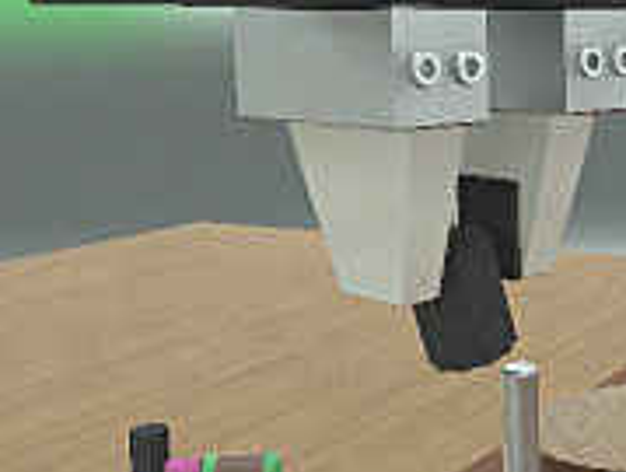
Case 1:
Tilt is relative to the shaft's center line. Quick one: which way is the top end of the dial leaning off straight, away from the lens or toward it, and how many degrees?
Toward the lens, 11°
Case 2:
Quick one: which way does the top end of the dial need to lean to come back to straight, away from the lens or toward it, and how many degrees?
Away from the lens, 11°
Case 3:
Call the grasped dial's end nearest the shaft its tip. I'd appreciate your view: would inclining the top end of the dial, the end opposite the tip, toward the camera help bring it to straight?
No
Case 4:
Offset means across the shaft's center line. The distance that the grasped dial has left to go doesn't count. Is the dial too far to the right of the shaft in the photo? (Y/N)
N
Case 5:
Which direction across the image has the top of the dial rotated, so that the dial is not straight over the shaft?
Left
